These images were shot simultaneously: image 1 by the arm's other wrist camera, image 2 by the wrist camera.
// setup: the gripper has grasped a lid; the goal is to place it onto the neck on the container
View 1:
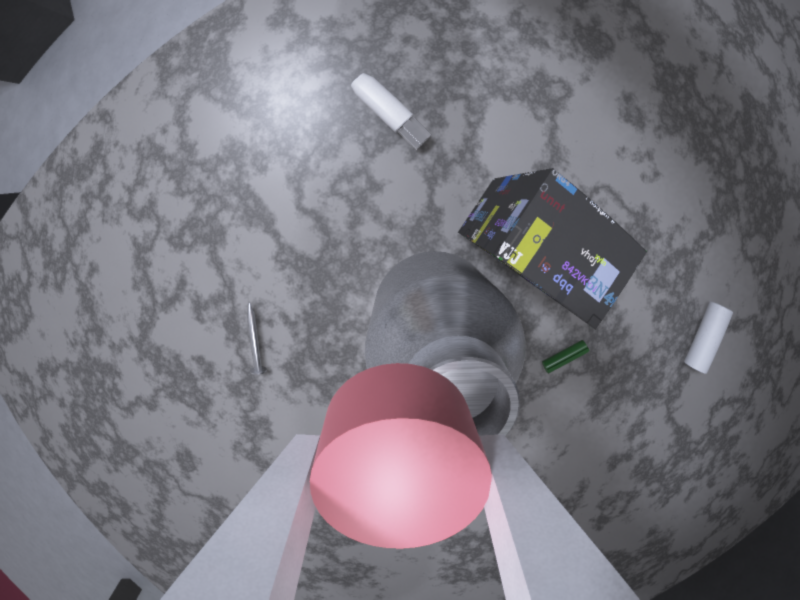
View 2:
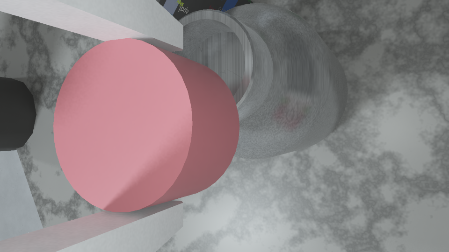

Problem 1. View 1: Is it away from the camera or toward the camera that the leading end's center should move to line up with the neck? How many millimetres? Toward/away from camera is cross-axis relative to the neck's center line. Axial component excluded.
away, 5.5 mm

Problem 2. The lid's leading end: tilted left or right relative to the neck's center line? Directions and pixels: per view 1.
left

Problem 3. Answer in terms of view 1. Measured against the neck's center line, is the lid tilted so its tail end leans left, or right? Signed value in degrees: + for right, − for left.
1.7
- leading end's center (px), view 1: (398, 428)
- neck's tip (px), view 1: (463, 412)
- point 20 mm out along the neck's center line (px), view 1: (472, 447)
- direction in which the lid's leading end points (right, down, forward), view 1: [-0.03, -0.26, 0.97]
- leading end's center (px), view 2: (176, 127)
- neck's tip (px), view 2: (201, 66)
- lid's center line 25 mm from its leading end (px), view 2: (125, 125)
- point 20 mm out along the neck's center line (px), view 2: (169, 56)
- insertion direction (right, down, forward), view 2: [0.41, 0.00, 0.91]
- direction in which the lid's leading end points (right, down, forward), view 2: [0.41, 0.03, 0.91]
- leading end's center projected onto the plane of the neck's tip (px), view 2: (195, 127)
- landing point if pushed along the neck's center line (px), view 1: (398, 407)
